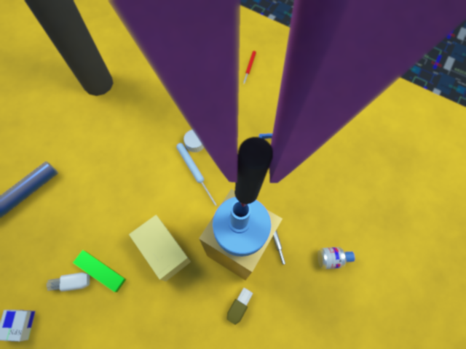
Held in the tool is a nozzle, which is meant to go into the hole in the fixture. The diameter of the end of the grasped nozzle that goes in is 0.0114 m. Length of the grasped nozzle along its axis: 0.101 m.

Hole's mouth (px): (240, 209)
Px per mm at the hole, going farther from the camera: 1.3
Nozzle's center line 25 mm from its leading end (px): (245, 196)
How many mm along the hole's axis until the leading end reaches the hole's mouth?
Unclear at this size: roughly 0 to 17 mm. A closer look would help.
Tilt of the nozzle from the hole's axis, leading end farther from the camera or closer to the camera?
Farther
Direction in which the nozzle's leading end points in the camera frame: [-0.02, 0.30, 0.96]
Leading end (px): (243, 205)
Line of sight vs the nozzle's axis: 12 degrees
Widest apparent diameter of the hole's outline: 17 px
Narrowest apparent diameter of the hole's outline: 16 px
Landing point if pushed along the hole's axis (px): (242, 209)
